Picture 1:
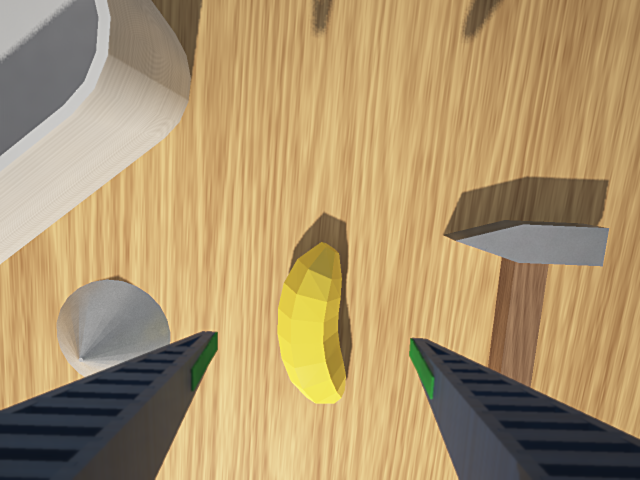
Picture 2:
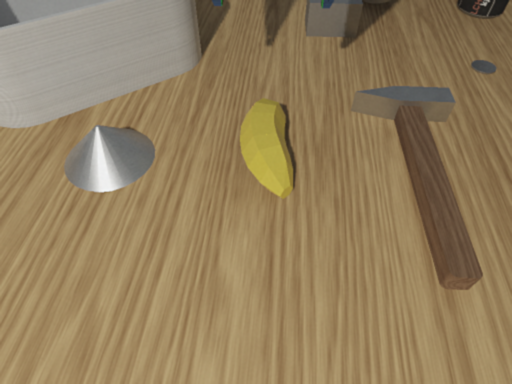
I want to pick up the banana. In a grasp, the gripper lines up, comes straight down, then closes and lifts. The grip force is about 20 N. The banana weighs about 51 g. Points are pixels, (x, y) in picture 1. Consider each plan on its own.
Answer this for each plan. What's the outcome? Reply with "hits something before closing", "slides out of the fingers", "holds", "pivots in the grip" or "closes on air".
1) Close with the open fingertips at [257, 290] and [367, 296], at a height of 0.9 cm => holds
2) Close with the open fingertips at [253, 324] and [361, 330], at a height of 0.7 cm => holds
